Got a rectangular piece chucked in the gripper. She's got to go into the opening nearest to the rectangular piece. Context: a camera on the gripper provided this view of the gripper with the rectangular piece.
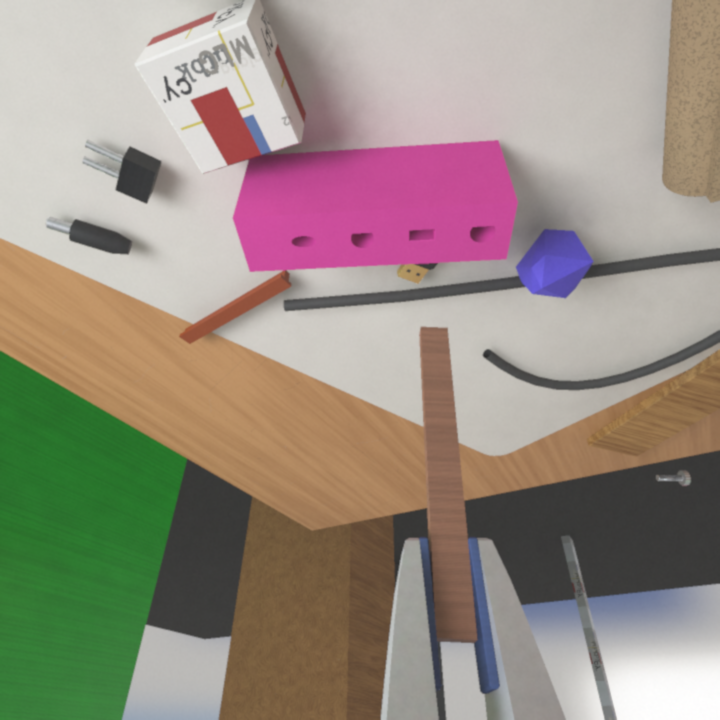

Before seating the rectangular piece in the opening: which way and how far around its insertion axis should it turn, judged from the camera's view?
counterclockwise 5°

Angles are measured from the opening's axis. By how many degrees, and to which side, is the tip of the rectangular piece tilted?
2° to the right

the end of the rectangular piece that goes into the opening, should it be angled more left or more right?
left

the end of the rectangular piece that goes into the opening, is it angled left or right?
right
